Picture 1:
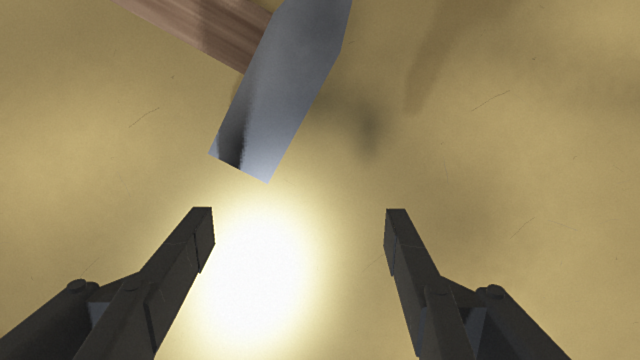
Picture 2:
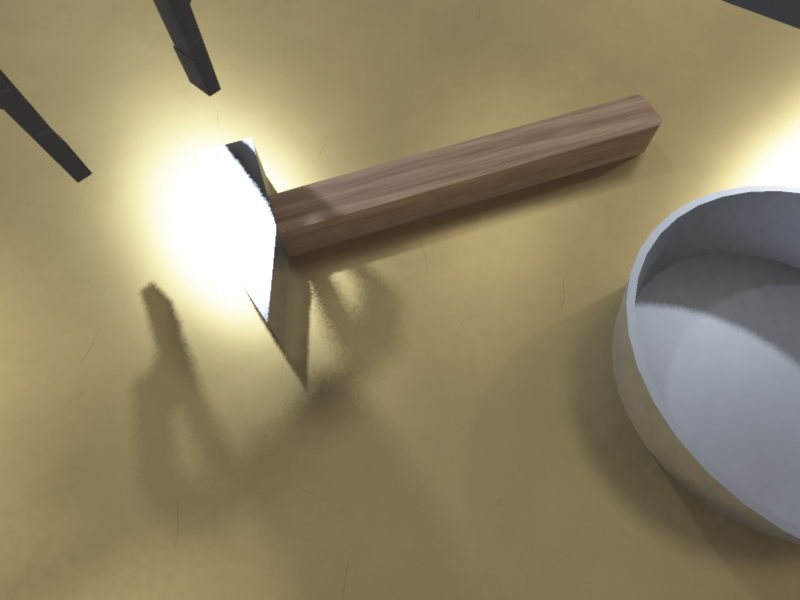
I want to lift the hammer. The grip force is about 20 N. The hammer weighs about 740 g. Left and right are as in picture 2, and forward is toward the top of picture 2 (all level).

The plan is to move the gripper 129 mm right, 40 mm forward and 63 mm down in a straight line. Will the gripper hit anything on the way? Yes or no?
Yes
